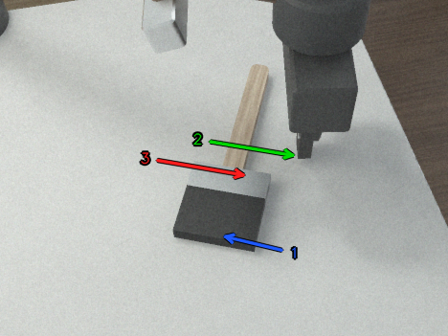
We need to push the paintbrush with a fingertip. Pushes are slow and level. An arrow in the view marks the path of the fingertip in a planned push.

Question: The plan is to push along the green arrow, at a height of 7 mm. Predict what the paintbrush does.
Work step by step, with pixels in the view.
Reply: The push goes from (210, 141) to (292, 155).
In the view, it goes mostly right.
The center of mass is at (232, 172).
The push's line passes above the center of mass.
Pushing right, above the center of mass, turns it clockwise.
Answer: It slides, and turns clockwise by about 40° (seen from above).
